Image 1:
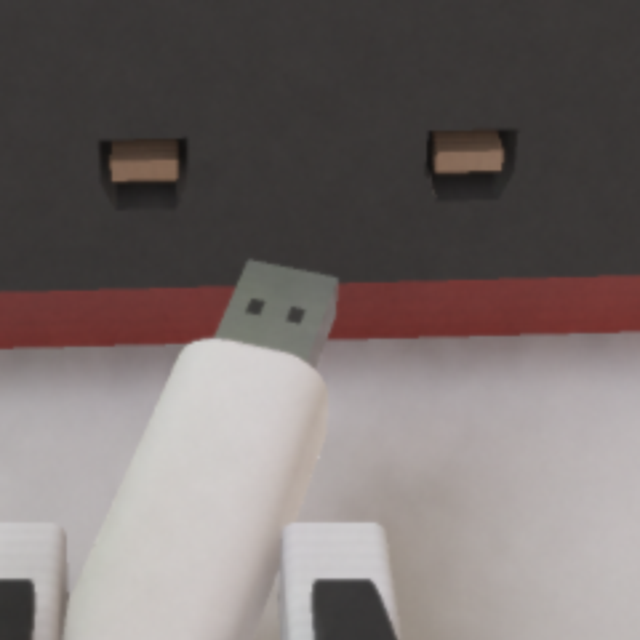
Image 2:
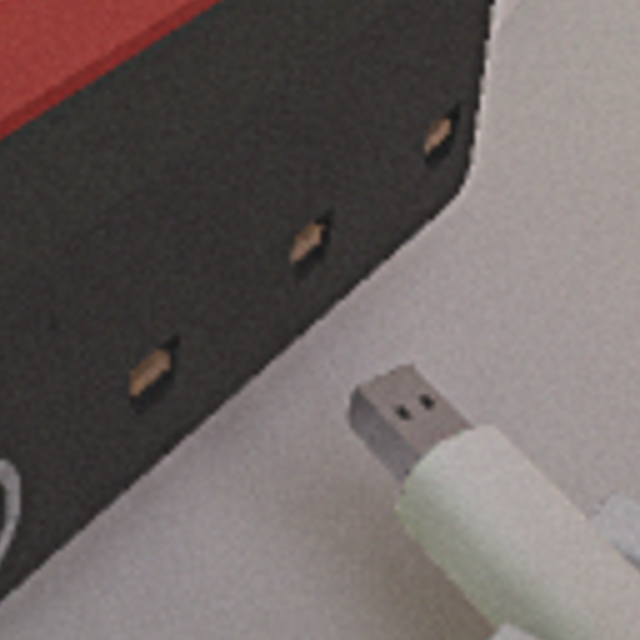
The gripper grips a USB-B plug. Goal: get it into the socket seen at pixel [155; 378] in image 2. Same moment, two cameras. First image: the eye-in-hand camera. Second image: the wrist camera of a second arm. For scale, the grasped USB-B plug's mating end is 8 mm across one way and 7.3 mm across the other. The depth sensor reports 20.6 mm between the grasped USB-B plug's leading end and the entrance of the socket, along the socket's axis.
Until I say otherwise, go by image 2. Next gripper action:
Tilt the USB-B plug's back end 19 degrees up in the image and 7 degrees away from the camera, pivoting on its tip. Shift the USB-B plug 9.1 mm down in the image and 9.7 mm toward the camera. Then slide it straight in.
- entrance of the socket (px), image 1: (144, 174)
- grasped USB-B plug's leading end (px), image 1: (292, 297)
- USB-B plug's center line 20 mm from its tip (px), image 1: (226, 463)
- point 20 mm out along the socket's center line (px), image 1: (141, 292)
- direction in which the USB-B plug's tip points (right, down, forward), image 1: [0.31, -0.68, 0.67]
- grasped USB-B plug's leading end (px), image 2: (374, 395)
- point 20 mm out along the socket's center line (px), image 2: (304, 454)
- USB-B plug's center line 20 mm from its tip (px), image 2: (492, 521)
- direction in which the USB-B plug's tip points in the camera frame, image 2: [-0.55, -0.62, 0.56]
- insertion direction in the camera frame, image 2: [-0.79, -0.37, 0.48]
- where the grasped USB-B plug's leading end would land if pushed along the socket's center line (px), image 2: (224, 324)
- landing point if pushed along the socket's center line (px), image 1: (280, 175)
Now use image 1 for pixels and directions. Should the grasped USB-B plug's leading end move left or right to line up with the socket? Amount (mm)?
13.3 mm left
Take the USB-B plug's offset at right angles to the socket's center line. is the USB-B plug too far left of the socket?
no
